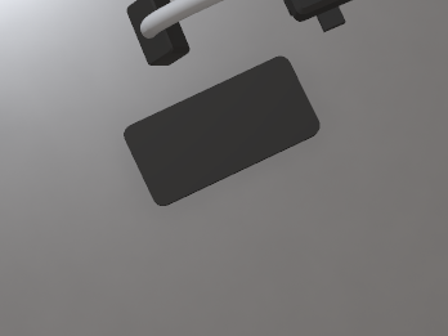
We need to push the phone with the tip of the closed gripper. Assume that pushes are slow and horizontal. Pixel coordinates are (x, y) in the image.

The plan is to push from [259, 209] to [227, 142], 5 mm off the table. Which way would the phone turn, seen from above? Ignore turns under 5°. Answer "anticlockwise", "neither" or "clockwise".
neither
